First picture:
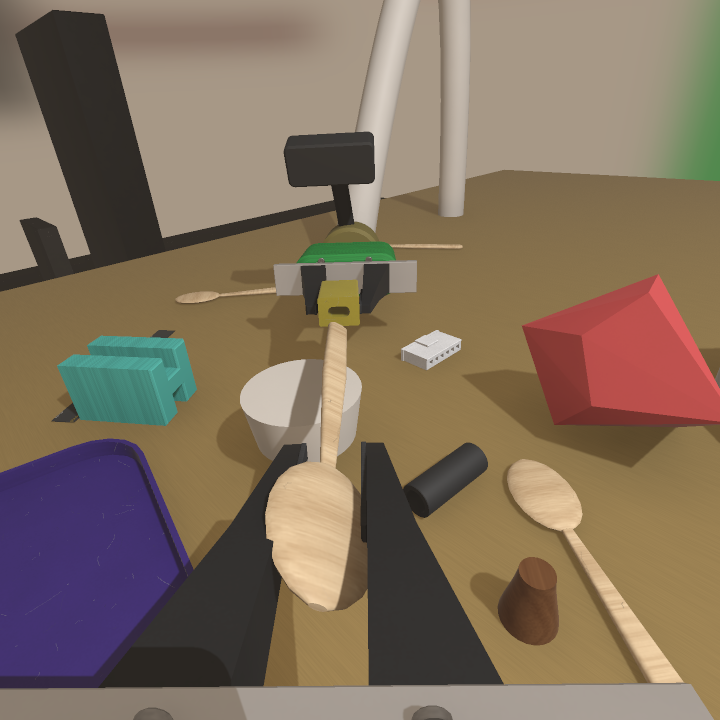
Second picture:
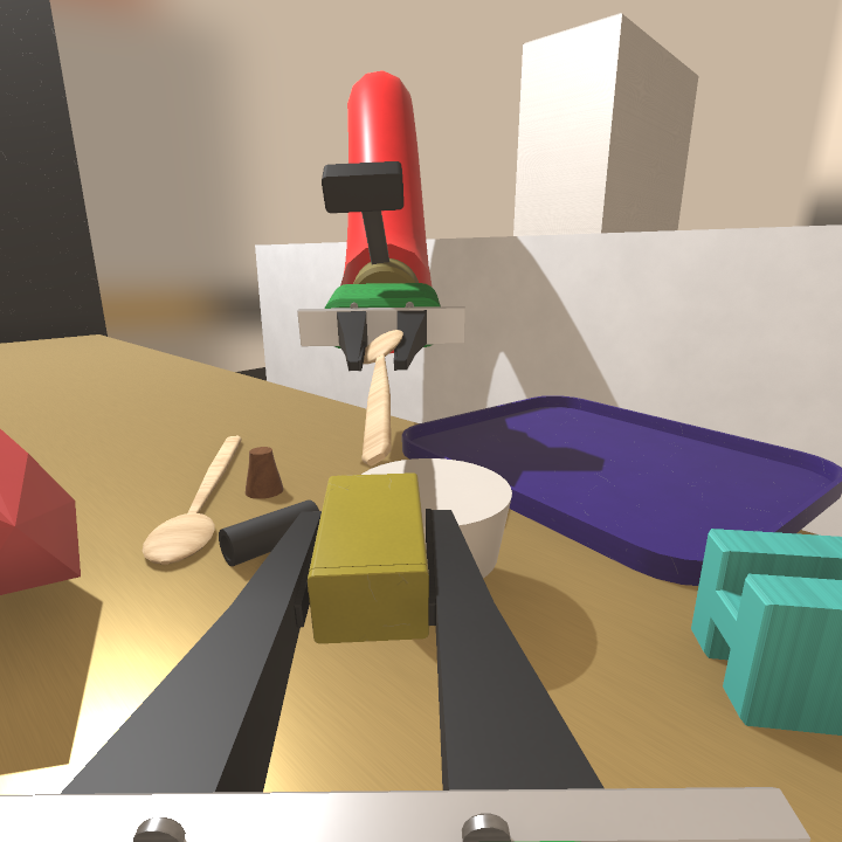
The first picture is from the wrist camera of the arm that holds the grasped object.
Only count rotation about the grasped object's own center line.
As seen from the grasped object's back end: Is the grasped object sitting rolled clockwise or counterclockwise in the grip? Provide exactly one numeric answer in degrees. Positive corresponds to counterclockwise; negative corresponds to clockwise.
-31
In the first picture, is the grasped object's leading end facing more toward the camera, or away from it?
away
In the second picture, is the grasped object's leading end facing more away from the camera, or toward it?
toward
